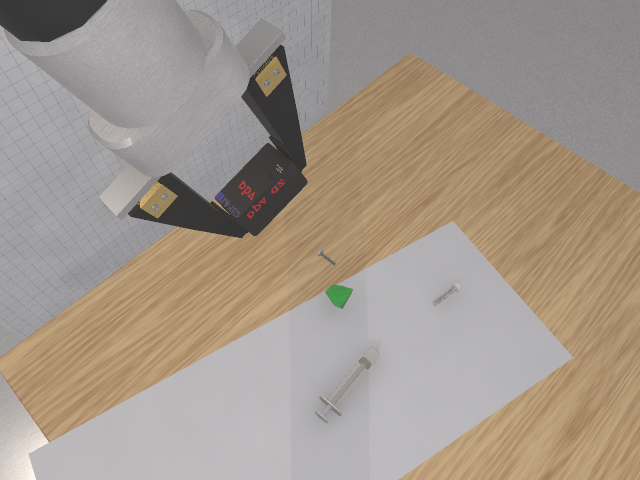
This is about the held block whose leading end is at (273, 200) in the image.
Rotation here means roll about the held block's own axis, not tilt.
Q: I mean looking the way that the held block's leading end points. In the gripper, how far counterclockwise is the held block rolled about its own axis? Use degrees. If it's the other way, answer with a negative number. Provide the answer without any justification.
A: 0
